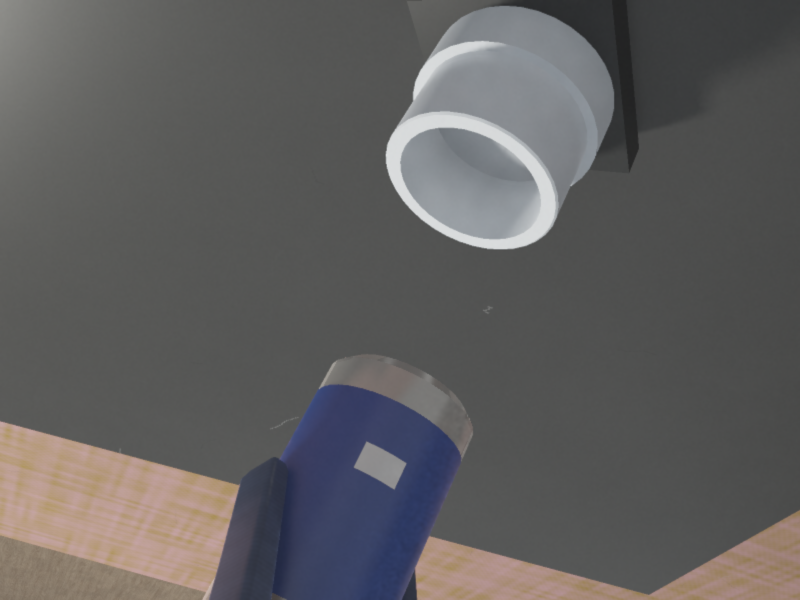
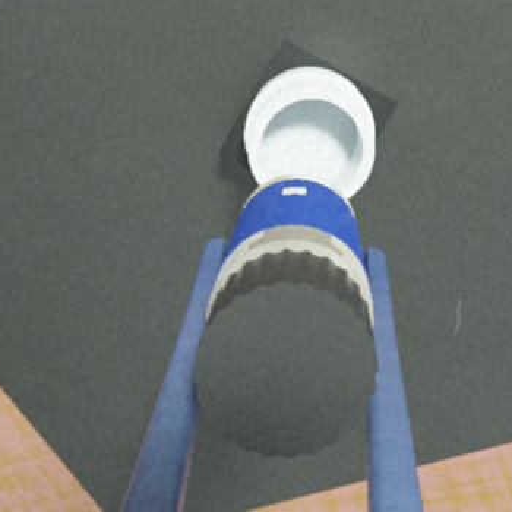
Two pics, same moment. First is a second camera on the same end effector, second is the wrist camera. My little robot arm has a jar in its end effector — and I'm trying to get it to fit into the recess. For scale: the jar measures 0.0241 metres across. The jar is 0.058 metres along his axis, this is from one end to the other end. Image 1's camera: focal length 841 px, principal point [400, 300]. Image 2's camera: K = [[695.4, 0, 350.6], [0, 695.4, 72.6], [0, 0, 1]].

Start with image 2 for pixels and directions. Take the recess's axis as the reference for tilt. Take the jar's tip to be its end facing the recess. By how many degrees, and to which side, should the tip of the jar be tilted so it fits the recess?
2° to the left

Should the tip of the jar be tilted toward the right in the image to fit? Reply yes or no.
no

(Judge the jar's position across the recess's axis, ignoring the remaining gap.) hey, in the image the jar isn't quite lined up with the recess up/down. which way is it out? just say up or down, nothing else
down

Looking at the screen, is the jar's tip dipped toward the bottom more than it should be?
Yes
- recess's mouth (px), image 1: [468, 186]
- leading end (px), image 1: [405, 392]
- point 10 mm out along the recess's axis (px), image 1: [448, 224]
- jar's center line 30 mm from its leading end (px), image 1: [316, 573]
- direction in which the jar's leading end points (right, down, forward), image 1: [0.41, -0.78, 0.47]
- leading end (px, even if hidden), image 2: [297, 228]
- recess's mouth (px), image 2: [311, 149]
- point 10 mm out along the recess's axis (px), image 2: [313, 158]
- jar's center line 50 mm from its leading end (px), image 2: [288, 342]
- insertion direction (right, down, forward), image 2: [-0.08, -0.12, 0.99]
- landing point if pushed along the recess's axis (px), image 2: [296, 171]
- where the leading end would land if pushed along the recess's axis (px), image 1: [505, 193]

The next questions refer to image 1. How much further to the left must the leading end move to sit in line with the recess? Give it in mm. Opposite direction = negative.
6.6

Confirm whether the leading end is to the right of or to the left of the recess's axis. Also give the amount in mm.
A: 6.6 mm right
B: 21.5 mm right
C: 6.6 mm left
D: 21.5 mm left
A
